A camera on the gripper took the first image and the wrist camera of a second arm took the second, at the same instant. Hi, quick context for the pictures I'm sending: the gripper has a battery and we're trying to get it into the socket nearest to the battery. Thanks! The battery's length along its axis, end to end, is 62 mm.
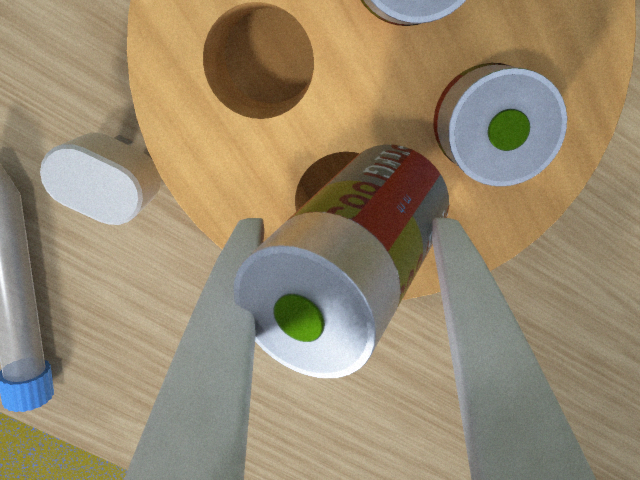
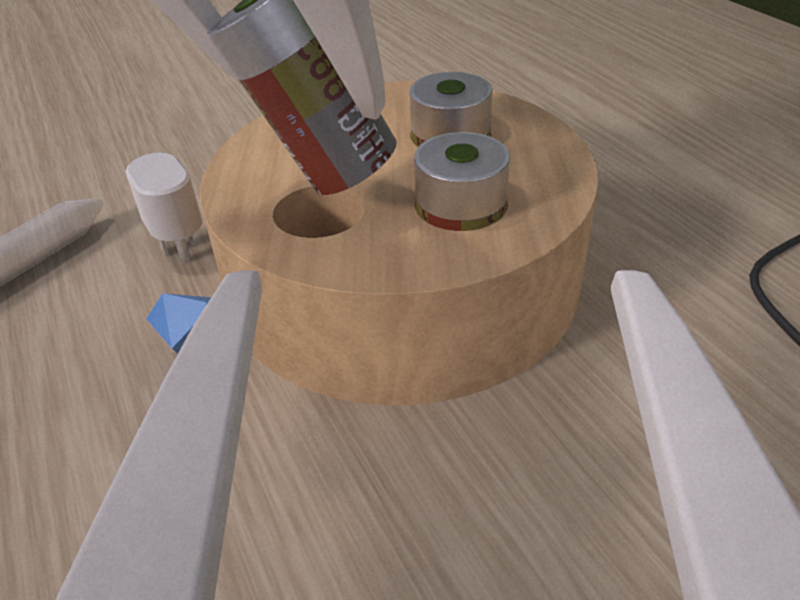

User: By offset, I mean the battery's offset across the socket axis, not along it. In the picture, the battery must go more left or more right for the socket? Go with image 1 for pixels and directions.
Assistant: More left

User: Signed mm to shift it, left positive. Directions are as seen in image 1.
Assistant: 14.7 mm

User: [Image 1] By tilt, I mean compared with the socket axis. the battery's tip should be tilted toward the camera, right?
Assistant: no

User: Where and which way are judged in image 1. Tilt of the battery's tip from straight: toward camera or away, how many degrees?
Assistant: Toward, 2°

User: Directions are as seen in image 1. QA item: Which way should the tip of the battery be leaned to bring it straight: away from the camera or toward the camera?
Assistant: The tip should be leaned 2° away from the camera.

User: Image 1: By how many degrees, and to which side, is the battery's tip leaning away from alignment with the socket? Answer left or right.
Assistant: 27 degrees, right

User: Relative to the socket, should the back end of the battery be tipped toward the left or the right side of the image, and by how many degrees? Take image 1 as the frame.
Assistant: Toward the right side, 27 degrees

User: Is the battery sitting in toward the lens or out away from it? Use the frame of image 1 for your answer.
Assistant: in

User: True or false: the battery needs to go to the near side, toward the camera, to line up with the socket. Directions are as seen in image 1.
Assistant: False

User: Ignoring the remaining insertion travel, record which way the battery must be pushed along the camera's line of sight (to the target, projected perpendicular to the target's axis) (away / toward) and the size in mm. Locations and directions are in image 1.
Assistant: Away, 2.7 mm
